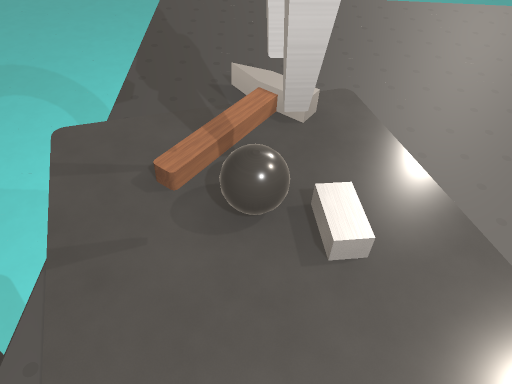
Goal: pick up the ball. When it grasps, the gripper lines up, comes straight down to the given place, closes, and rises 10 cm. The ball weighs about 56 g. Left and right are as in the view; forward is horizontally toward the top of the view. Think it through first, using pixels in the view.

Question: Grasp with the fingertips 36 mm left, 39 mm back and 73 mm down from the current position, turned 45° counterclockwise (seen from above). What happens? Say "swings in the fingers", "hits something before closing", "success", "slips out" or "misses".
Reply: Open fingertips: (199, 172) and (267, 214)
Their height above the table: 33 mm
Way in: clear.
The fingers overlap it by 15 mm from their tips.
They meet a corner or a slope.
That's too steep for friction to hold.
Answer: slips out
